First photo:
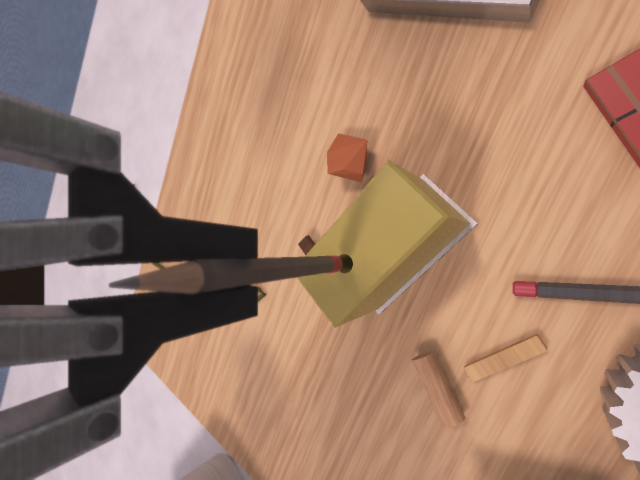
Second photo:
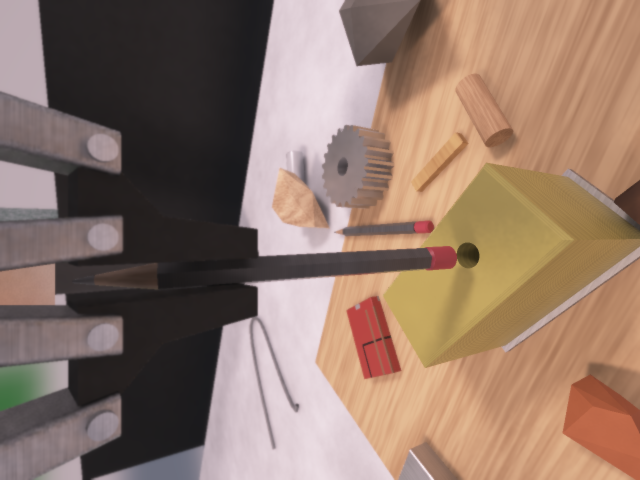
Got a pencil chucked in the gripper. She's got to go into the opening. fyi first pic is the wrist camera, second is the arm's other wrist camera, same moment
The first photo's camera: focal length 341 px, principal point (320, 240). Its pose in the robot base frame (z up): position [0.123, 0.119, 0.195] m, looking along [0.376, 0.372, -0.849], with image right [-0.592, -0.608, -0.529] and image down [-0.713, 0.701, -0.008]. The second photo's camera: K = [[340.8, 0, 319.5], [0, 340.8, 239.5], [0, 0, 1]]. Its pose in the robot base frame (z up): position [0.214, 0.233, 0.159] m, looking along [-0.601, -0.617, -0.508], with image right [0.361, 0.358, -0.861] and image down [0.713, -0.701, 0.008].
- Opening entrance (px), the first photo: (344, 263)
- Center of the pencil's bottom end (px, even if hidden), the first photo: (335, 263)
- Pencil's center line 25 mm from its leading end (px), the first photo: (312, 266)
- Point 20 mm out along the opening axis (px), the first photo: (320, 266)
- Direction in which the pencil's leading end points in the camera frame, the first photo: [0.37, 0.03, 0.93]
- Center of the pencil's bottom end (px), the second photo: (451, 257)
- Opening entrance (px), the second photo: (467, 255)
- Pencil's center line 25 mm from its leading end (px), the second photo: (383, 261)
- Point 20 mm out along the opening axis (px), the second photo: (425, 257)
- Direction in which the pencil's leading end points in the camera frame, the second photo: [0.94, -0.03, 0.35]
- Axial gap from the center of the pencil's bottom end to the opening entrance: 8.3 mm
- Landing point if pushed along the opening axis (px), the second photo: (467, 256)
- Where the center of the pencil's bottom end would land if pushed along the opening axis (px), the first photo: (344, 262)

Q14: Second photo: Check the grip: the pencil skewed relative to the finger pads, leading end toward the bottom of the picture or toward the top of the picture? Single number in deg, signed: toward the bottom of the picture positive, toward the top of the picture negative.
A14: -2

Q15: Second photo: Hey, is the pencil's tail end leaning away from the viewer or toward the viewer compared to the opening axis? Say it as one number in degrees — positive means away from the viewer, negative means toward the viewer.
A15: 10

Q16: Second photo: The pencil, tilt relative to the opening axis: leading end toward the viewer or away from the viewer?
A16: Toward
